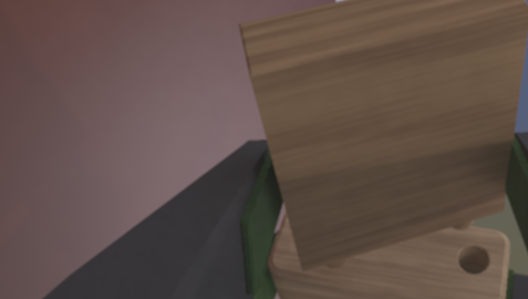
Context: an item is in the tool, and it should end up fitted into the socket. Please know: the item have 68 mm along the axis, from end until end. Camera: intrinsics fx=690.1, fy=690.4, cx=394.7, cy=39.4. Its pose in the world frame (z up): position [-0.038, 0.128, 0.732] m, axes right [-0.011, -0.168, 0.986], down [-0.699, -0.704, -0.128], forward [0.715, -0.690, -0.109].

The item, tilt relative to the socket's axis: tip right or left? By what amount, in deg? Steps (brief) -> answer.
Tip at (398,238)
50 mm back along its center line: (389,89)
If it were straight, that would be at (389,89)
The difference has a component of 0.0 px right
At about 5.78 px/mm, that's 0.0 / 5.78 = 0.0 mm
Its rear end leans asin(0.0 / 50) = 0° that way
=> 0 deg

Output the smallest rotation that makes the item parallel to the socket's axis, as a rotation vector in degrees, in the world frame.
[0, 0, 0]

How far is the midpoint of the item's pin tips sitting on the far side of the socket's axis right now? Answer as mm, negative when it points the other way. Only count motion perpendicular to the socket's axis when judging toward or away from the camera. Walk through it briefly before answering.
Tip at (398,238), socket at (410,248)
Gap along the axis ≈ 6.1 mm
Pushed straight in, it lands at (399,252)
Its miss has a component of 2.9 px towards the camera
Scale that way ≈ 3.99 px/mm
Offset = 2.9 / 3.99 = 0.7 mm
=> -0.7

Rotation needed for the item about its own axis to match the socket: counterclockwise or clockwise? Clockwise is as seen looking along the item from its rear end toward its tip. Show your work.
Across its tip, its midline runs from (322,261) to (471,216)
Matched to the socket, that would run from (323,225) to (477,251)
So it's rolled about 29° counterclockwise
=> Clockwise

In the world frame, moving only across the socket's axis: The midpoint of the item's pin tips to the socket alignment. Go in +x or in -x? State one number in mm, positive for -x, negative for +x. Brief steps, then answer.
Move right ≈ 2.4 mm, along [0.03, -0.13, 0.99]
Move away from the camera ≈ 0.7 mm, along [1.00, 0.00, -0.03]
x: 2.4 × 0.03 + 0.7 × 1.0 = 0.8 mm
=> -0.8

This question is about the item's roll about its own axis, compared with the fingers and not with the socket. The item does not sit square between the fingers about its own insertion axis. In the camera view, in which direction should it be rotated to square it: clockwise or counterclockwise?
Clockwise

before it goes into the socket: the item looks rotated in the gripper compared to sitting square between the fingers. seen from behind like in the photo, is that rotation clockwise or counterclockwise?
counterclockwise

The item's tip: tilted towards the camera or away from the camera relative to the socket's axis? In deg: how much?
0 deg

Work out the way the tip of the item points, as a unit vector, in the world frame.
[0.00, -0.99, -0.13]

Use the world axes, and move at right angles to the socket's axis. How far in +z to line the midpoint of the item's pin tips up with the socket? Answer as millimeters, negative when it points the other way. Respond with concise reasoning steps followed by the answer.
Move right ≈ 2.4 mm, along [0.03, -0.13, 0.99]
Move away from the camera ≈ 0.7 mm, along [1.00, 0.00, -0.03]
z: 2.4 × 0.99 + 0.7 × -0.03 = 2.4 mm
=> 2.4

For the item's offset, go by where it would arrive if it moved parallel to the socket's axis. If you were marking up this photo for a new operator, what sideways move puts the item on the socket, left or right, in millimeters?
Right, 2.4 mm

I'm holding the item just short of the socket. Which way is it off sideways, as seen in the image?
Left.
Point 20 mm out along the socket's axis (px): (408,200)
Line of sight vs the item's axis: 30 deg
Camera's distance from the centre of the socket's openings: 16.6 cm
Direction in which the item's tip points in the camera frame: [0.04, 0.71, 0.70]
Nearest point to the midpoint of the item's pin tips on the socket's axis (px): (409,234)
